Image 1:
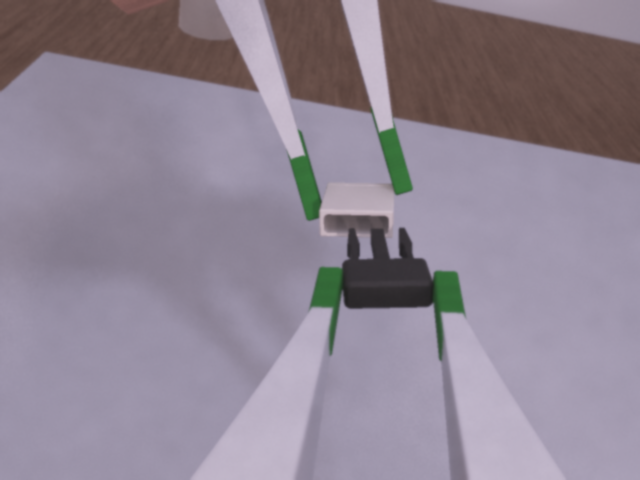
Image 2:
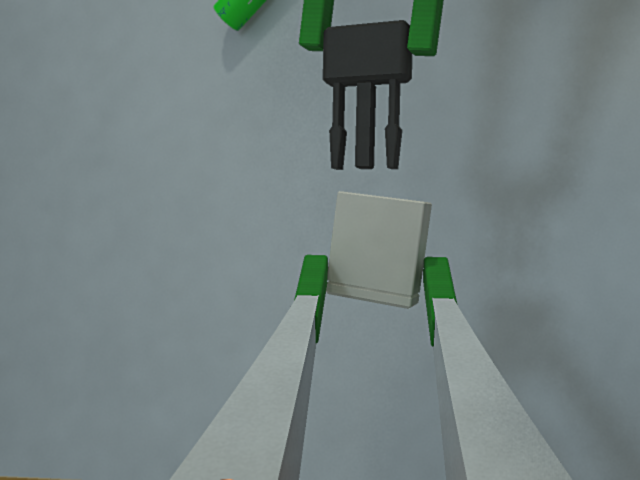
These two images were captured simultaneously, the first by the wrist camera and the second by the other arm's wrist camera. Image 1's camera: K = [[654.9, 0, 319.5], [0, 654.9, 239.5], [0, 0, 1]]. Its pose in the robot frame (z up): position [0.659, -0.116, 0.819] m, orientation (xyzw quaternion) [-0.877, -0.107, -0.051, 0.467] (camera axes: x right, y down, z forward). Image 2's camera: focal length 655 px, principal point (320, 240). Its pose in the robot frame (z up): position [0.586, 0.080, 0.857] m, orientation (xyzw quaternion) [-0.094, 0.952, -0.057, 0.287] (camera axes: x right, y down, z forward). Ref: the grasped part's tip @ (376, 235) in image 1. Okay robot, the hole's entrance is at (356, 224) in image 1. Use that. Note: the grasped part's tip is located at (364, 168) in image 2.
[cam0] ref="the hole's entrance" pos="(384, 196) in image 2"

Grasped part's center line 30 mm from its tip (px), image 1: (386, 284)
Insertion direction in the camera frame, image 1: [0.11, -0.41, 0.91]
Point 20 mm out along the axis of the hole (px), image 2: (395, 118)
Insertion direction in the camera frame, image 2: [-0.12, 0.99, 0.08]
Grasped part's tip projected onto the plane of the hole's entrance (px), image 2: (361, 193)
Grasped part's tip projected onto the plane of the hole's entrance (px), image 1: (377, 226)

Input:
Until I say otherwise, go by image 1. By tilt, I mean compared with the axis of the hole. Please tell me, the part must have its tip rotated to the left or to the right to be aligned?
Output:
To the right.

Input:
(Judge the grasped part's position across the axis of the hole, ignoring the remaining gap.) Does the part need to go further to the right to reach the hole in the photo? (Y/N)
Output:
N

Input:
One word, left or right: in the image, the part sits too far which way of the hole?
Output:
right

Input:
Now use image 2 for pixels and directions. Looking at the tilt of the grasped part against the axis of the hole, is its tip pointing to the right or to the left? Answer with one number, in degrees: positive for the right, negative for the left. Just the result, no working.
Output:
+6
